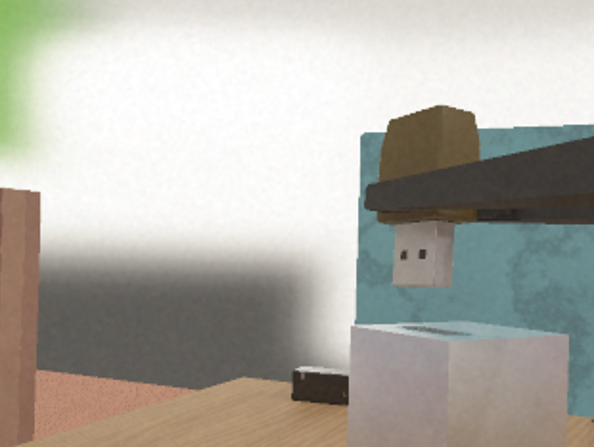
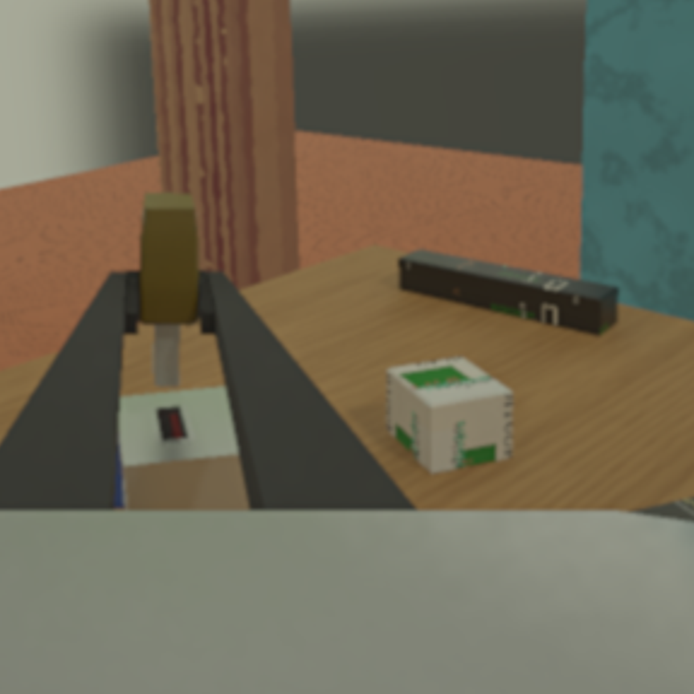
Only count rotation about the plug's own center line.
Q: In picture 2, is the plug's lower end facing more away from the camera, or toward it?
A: Away
